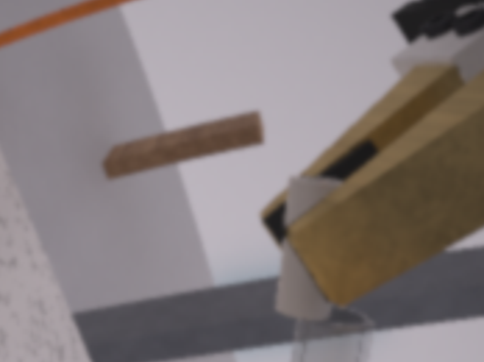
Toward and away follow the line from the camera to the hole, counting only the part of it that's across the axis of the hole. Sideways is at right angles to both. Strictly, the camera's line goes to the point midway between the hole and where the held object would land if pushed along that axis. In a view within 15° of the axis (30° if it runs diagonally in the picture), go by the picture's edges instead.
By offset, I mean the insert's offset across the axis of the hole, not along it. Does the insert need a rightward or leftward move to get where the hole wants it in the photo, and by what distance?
Rightward, 4 mm
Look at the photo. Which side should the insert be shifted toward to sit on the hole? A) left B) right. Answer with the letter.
B
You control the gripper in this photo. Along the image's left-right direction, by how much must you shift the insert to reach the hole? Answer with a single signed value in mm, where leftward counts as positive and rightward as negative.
-4 mm
